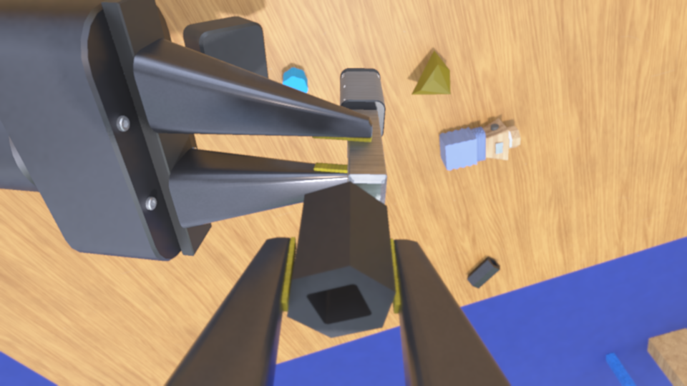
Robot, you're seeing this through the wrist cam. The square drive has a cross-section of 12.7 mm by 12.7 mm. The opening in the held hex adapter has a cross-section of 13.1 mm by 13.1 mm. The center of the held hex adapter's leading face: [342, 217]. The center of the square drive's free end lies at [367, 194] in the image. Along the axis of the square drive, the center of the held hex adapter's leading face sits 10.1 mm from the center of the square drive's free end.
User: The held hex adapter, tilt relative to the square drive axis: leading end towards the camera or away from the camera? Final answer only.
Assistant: Towards
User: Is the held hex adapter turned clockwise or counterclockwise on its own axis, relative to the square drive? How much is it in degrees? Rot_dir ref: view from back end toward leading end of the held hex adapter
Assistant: 21° counterclockwise
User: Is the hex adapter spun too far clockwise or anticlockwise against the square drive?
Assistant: anticlockwise
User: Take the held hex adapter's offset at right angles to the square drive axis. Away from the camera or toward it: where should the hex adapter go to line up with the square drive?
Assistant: Toward it
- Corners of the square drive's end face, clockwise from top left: [351, 180], [384, 181], [382, 206], [350, 206]
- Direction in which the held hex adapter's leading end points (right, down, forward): [0.02, -0.61, 0.79]
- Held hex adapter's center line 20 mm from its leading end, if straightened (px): [341, 264]
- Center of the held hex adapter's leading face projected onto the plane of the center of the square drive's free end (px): [342, 197]
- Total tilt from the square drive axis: 2°
